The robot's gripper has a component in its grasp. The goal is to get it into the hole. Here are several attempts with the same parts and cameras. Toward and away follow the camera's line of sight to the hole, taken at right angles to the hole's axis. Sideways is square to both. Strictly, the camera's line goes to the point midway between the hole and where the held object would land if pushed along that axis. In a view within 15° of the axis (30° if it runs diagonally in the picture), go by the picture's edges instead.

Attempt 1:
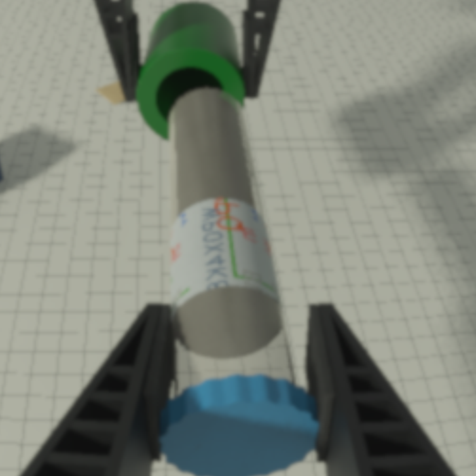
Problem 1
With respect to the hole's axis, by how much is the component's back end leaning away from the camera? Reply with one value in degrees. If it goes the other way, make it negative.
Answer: 3

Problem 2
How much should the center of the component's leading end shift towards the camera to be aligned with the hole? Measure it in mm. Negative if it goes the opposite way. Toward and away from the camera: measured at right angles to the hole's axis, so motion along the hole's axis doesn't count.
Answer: -1.0

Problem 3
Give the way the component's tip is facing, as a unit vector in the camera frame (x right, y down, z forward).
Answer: [-0.07, -0.63, 0.78]

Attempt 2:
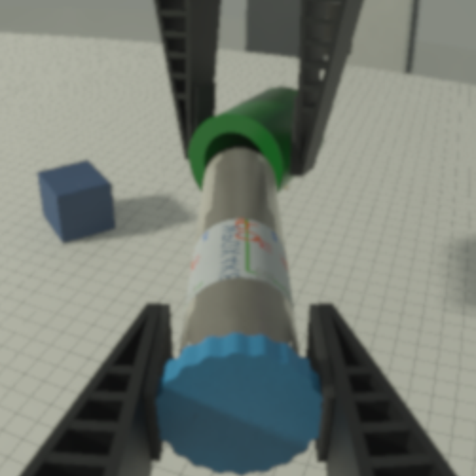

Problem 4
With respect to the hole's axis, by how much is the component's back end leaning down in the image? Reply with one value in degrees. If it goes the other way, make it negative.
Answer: 1

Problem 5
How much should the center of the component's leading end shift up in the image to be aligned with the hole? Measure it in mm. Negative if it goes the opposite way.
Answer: 0.2

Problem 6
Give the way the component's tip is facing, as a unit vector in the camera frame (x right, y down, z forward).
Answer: [0.02, -0.40, 0.91]

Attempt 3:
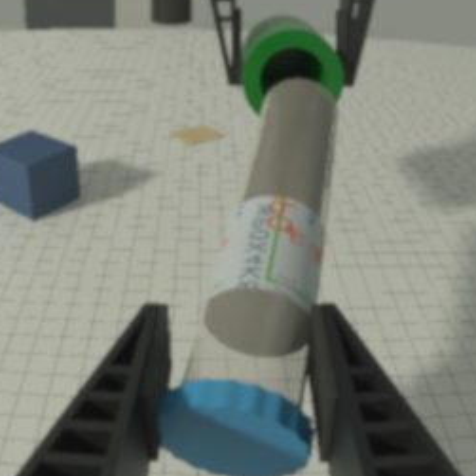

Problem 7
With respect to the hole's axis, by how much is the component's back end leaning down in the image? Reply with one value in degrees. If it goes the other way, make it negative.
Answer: 18

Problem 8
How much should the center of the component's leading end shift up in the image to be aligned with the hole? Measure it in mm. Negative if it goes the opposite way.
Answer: 2.8

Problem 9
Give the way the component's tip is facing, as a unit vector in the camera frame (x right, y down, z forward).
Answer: [0.20, -0.66, 0.73]

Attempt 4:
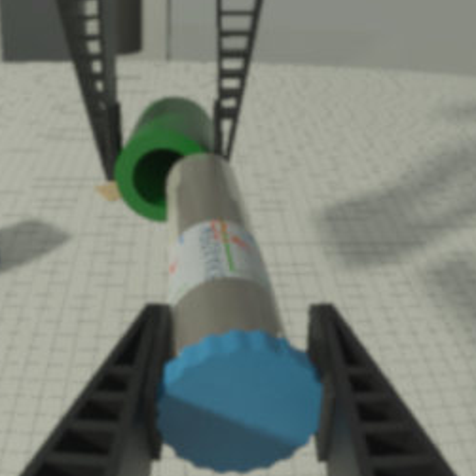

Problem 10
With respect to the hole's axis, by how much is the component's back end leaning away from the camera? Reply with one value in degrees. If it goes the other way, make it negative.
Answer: -2

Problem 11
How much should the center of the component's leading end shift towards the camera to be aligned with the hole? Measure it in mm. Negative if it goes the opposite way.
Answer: -8.4

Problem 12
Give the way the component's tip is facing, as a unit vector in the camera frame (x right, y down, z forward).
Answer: [-0.09, -0.39, 0.92]

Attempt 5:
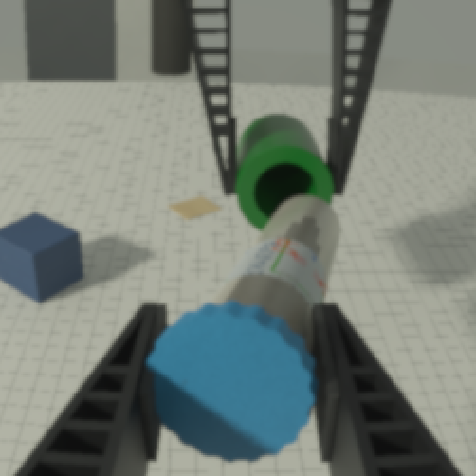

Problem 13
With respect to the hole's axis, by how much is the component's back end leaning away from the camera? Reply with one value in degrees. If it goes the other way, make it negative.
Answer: -11

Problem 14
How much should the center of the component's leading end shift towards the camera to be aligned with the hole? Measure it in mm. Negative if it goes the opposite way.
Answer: 4.0

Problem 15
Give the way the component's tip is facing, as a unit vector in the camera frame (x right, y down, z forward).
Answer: [0.24, -0.22, 0.95]

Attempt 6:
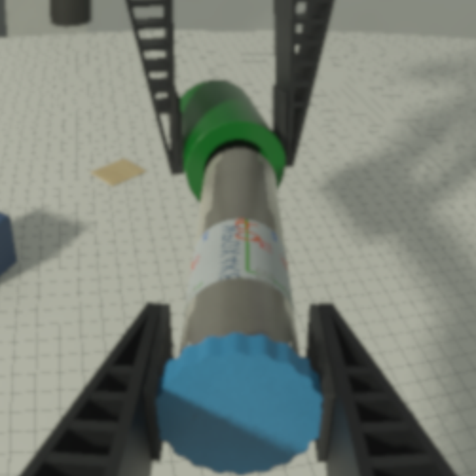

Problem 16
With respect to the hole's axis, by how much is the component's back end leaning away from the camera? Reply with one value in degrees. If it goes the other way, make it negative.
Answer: -8

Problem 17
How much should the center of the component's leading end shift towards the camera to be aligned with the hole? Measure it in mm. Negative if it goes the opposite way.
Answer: -4.3

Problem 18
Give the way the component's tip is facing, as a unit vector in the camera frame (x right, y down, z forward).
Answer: [0.02, -0.40, 0.91]

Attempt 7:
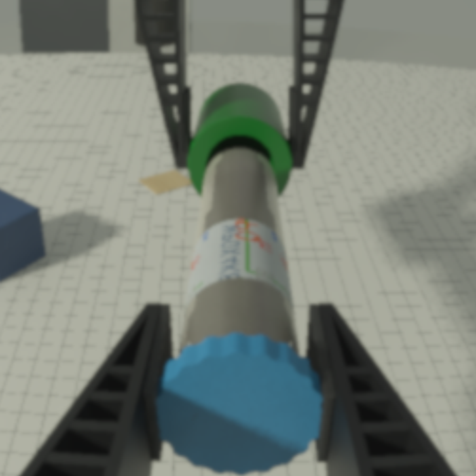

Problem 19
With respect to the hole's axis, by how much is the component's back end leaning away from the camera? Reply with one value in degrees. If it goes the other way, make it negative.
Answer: 0

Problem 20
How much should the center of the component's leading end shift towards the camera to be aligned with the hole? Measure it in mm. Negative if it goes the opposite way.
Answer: 0.0

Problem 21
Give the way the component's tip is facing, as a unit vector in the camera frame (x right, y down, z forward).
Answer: [0.02, -0.40, 0.91]

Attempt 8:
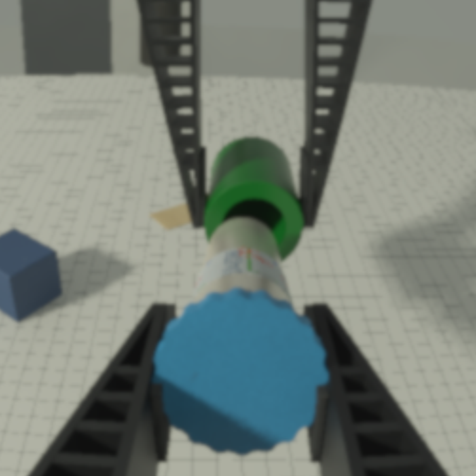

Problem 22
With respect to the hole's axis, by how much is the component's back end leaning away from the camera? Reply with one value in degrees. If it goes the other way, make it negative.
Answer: -16

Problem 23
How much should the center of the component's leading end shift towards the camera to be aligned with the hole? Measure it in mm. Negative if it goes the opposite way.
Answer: -0.4

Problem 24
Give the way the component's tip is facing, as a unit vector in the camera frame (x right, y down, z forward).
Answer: [0.03, -0.13, 0.99]
